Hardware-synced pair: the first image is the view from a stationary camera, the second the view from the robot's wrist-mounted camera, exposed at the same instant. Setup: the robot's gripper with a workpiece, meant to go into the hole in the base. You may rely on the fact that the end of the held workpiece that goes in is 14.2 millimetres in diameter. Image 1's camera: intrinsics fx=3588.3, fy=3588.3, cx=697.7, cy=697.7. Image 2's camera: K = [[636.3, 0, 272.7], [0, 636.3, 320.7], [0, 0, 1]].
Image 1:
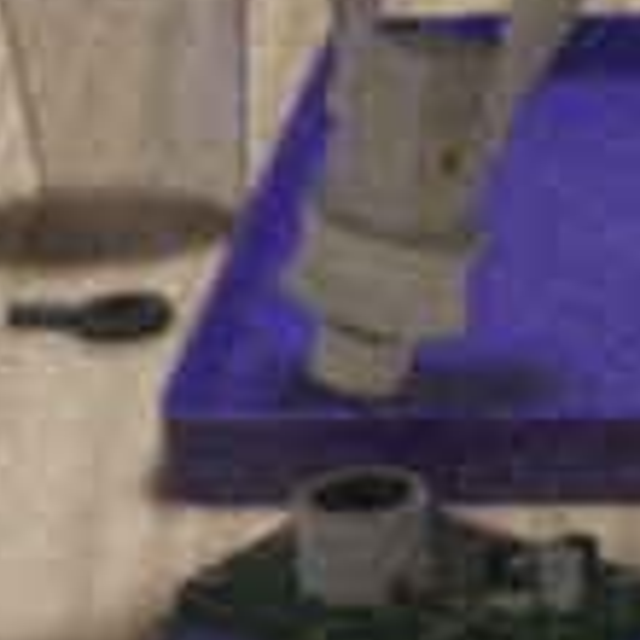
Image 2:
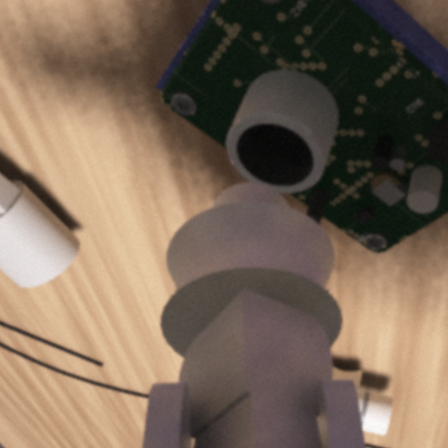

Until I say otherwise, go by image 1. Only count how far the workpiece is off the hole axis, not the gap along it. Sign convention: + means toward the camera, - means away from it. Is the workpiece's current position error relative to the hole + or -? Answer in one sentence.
The error is -.

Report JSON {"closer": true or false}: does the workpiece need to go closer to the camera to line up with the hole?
{"closer": true}

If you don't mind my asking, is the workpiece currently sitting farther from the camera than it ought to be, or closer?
farther

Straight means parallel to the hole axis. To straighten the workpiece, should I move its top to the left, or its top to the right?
Top to the left

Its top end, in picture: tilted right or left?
right
